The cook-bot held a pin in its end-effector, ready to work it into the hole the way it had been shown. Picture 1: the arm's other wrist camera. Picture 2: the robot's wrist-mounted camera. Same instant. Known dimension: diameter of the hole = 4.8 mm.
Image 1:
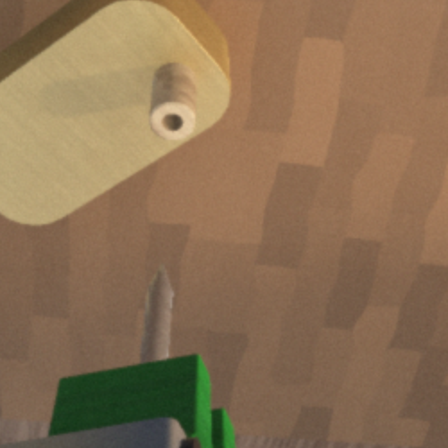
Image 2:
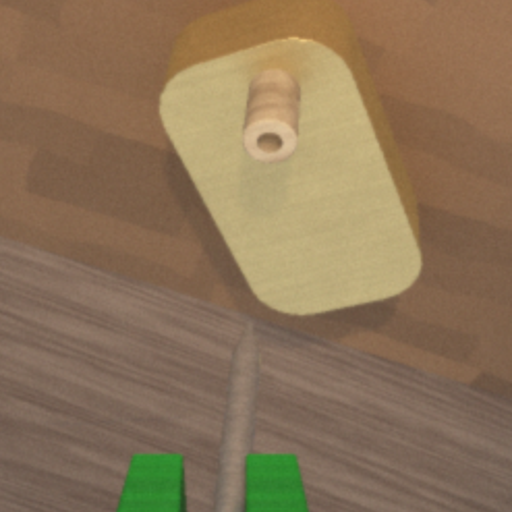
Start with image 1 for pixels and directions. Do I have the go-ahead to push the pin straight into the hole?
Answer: Yes. It's lined up and straight, so slide it straight in.
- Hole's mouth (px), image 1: (172, 122)
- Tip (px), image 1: (162, 265)
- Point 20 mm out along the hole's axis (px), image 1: (169, 179)
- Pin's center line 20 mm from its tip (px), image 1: (154, 354)
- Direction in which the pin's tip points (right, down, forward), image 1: [0.05, -0.59, 0.81]
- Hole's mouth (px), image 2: (269, 142)
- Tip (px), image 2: (249, 323)
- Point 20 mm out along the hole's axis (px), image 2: (262, 214)
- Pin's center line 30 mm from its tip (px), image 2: (231, 499)
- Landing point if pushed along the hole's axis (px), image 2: (267, 144)
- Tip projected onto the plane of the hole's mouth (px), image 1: (170, 121)

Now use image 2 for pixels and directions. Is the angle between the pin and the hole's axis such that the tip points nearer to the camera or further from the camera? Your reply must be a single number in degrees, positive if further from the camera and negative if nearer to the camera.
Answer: -1
